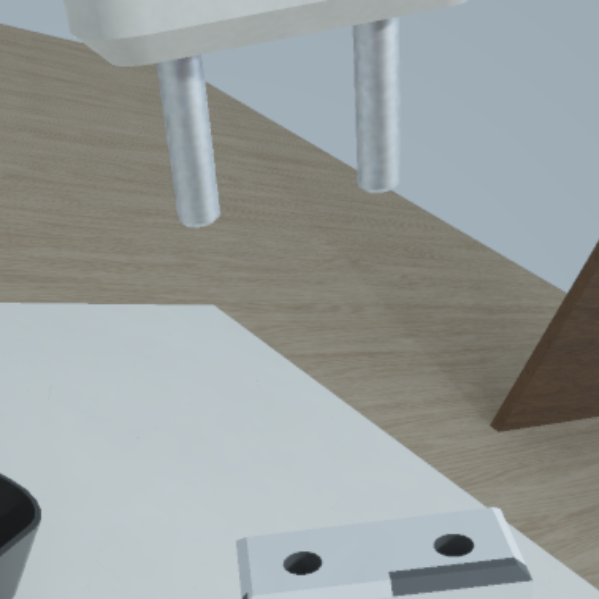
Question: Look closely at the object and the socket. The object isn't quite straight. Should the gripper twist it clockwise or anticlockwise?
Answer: clockwise
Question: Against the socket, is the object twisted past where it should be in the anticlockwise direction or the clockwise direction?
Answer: anticlockwise
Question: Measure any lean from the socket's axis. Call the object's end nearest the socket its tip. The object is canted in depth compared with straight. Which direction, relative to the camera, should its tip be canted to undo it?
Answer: Toward the camera
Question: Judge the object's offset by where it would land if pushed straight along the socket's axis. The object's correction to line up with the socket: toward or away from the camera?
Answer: Toward
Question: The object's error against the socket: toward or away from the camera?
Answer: Away
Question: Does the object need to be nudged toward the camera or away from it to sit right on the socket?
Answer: Toward it
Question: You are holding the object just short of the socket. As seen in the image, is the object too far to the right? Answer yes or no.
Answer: No
